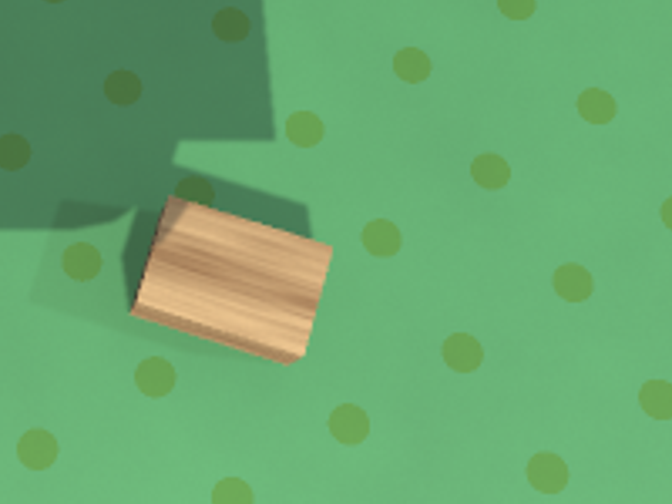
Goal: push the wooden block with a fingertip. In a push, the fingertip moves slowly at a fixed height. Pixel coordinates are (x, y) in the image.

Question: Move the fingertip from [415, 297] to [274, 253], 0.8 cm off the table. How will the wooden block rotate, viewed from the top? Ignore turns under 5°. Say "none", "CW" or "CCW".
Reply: CCW
